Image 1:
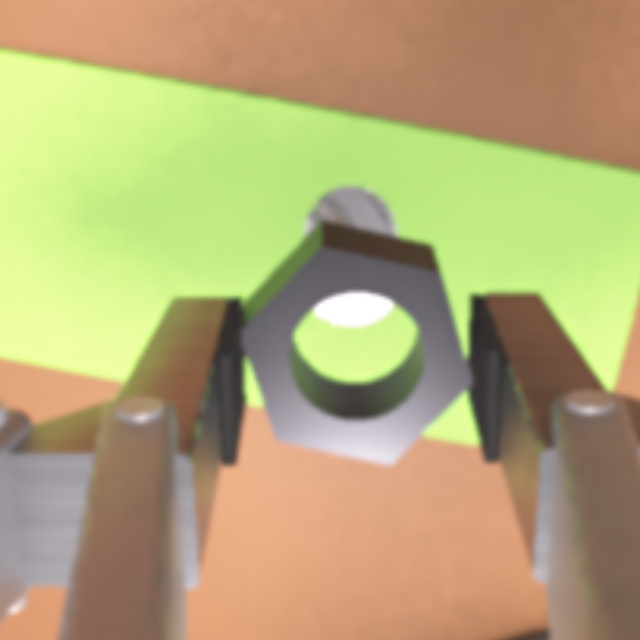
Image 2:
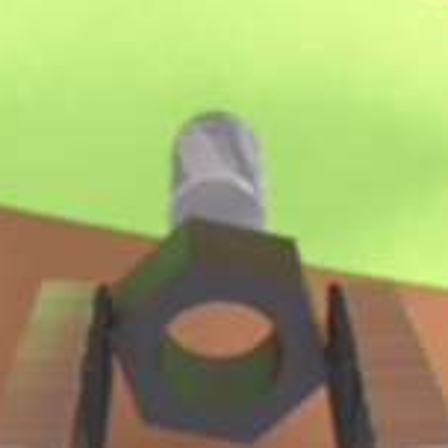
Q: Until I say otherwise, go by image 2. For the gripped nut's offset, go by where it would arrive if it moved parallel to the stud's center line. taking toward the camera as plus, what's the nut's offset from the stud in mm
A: -1.3 mm
